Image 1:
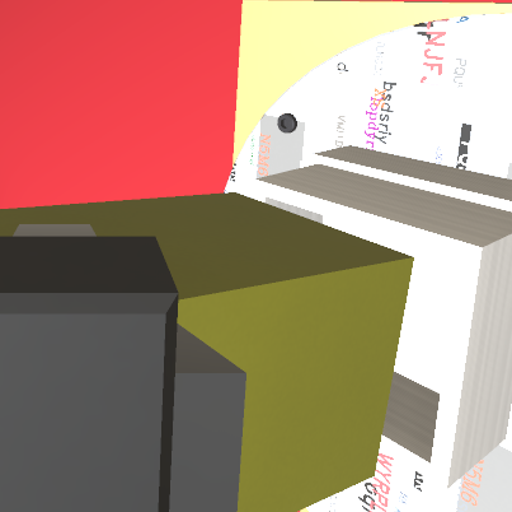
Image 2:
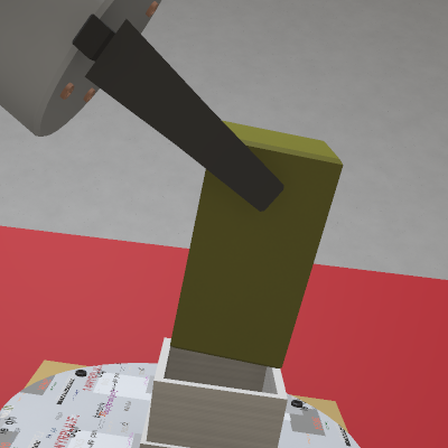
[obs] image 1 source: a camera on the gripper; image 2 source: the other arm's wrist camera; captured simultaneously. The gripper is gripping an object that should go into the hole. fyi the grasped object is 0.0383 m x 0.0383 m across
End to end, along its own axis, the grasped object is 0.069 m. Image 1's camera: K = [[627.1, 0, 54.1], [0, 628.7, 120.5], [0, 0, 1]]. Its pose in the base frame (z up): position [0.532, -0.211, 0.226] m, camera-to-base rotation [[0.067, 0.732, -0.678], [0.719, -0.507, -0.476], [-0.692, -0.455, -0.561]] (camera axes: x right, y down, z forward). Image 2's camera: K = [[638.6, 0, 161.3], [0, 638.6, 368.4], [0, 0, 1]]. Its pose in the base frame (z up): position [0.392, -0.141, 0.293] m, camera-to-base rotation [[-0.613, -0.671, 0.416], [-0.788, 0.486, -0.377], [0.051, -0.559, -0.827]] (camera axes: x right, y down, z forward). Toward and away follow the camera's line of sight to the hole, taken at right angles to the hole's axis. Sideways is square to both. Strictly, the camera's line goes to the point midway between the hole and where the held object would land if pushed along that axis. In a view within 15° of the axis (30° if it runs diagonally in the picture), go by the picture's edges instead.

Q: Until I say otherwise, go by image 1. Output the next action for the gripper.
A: Swing the object's back end 7° toward the bottom of the picture, pivoting on its tip. Move the object 2.9 mm toward the bottom of the picture and 2.9 mm further from the camera. Then guide it straight in.
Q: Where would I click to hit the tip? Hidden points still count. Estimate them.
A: [301, 316]
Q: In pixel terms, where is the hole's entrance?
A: [339, 317]
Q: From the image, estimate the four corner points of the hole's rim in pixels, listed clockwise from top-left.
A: [265, 196], [459, 258], [430, 463], [253, 359]
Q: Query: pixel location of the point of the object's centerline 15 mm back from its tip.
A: [244, 329]
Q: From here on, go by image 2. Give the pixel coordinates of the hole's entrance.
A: [220, 365]
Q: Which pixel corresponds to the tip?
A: [225, 336]
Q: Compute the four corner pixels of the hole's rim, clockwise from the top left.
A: [171, 341], [269, 354], [277, 394], [163, 378]
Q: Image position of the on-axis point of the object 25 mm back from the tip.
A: [241, 271]
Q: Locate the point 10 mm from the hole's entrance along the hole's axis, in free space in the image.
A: [224, 340]
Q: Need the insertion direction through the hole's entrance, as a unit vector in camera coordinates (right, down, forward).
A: [-0.12, 0.92, 0.37]
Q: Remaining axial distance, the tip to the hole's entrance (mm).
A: 13.2 mm
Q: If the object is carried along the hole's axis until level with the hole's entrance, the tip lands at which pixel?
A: [220, 369]
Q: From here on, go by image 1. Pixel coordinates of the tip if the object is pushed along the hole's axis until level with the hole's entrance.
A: [342, 298]
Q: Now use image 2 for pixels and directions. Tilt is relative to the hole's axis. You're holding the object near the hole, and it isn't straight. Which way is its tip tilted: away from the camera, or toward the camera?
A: away
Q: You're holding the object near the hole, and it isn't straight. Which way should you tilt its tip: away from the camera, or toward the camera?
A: toward
